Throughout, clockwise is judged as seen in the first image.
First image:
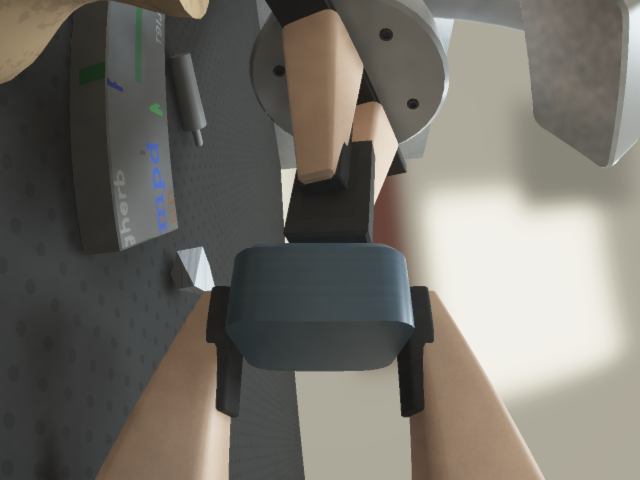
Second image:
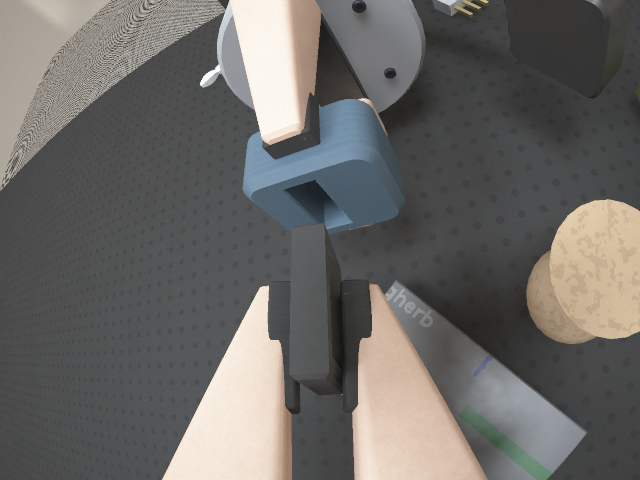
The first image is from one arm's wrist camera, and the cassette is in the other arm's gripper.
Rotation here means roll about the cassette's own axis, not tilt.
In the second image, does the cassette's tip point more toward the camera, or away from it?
away

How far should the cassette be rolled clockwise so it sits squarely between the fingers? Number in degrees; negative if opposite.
-12
